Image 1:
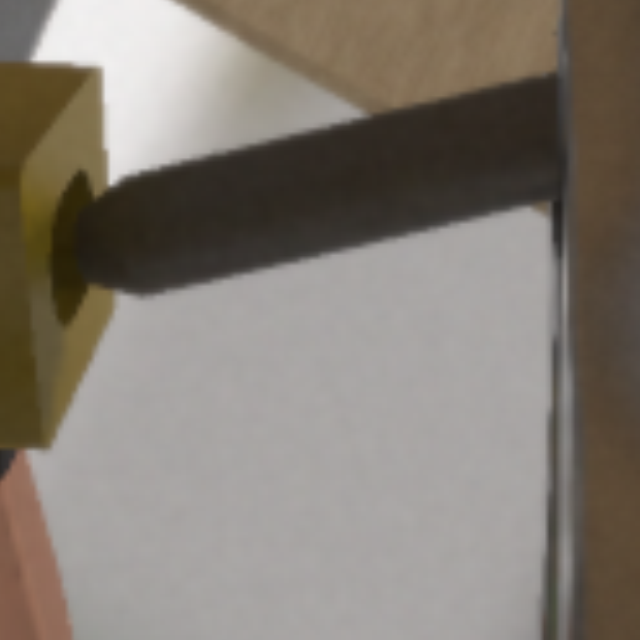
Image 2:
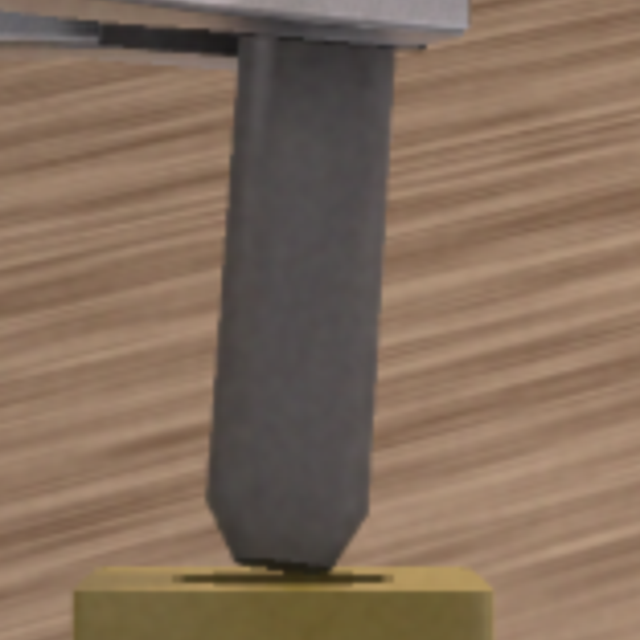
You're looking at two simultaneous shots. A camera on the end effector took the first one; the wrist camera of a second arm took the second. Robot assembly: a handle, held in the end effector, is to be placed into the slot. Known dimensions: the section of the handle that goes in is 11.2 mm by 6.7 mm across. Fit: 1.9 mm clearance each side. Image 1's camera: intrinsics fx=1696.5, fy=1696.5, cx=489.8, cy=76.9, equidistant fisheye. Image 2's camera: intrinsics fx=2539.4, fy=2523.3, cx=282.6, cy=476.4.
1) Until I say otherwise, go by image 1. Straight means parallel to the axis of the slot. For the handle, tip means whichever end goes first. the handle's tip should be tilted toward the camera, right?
yes

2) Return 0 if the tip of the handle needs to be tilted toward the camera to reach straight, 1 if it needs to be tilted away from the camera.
0

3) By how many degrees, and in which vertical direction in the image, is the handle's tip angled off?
14.5° down

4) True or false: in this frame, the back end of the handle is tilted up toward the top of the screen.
True
